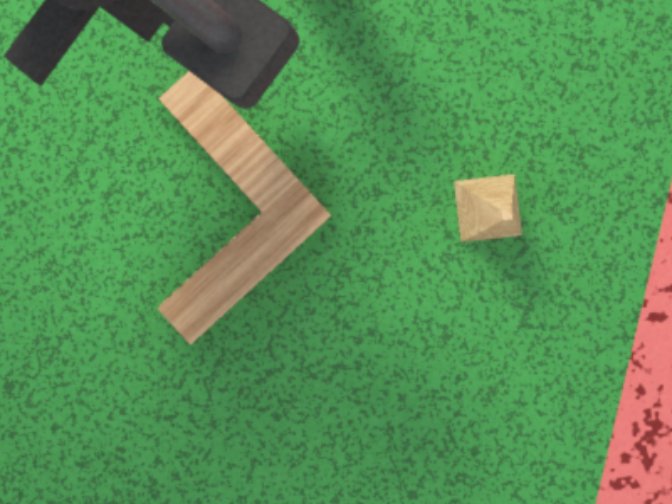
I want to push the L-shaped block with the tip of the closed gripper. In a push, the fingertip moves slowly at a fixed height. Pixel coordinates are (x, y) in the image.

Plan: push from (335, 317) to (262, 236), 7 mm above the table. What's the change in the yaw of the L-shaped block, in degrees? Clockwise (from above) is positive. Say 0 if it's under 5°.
0
